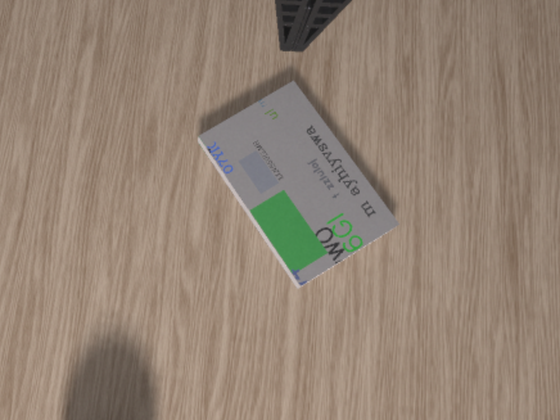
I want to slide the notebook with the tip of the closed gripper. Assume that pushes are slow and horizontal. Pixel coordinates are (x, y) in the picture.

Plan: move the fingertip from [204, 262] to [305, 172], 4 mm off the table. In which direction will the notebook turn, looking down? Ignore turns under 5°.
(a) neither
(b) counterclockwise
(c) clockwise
a
